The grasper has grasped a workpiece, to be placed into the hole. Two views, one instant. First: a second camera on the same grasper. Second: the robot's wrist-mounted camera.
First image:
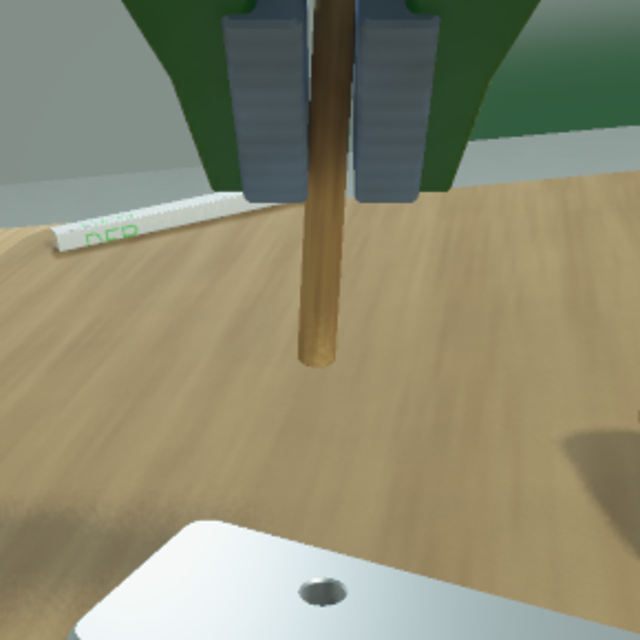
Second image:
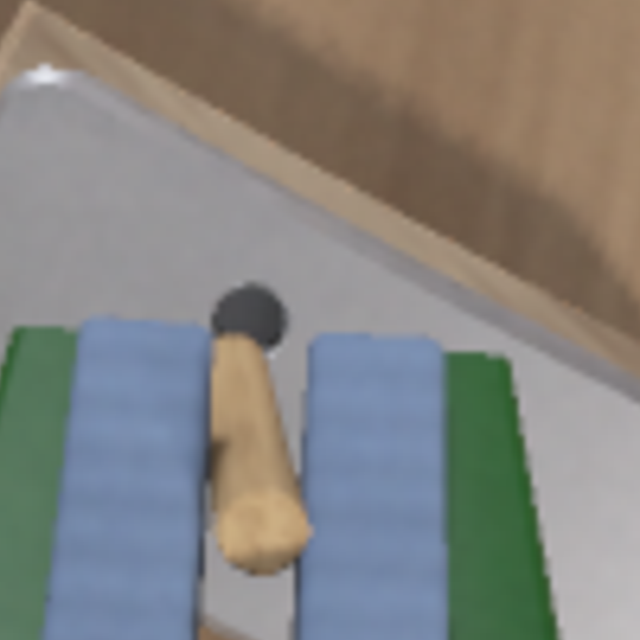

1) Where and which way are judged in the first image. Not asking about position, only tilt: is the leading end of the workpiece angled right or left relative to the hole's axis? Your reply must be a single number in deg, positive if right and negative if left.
-3
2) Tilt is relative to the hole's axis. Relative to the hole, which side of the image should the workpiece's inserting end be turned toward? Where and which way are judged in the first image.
Right
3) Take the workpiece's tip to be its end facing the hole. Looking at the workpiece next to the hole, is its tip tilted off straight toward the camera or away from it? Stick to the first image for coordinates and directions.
Its tip is tilted off away from the camera.
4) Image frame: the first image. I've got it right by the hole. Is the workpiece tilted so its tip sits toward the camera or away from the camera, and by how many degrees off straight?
Tip away from the camera, 5°
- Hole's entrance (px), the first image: [323, 591]
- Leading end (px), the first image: [316, 359]
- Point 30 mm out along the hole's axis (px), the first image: [320, 357]
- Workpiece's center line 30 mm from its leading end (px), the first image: [330, 94]
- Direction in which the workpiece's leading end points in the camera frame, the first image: [-0.05, 0.91, 0.41]
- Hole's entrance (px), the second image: [249, 322]
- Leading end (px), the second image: [232, 368]
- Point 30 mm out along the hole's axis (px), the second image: [240, 365]
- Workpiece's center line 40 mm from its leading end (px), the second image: [262, 532]
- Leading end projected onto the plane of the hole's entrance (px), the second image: [241, 325]
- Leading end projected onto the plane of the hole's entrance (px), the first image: [318, 592]
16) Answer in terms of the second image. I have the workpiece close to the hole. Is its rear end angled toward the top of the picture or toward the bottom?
Bottom
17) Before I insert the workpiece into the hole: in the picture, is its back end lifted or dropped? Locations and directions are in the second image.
Dropped
